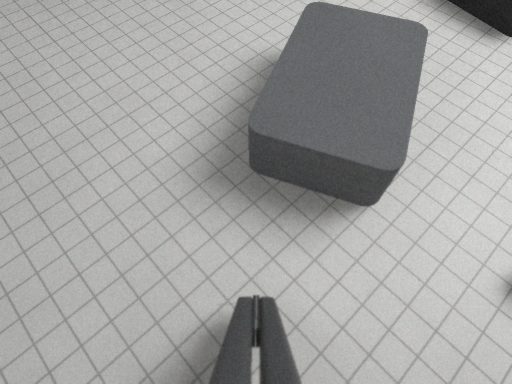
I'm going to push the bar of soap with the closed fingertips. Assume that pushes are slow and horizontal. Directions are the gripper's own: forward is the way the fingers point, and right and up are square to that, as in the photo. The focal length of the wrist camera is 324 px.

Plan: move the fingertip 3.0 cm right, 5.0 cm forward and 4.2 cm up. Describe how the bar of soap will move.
It slides along with almost no turn.
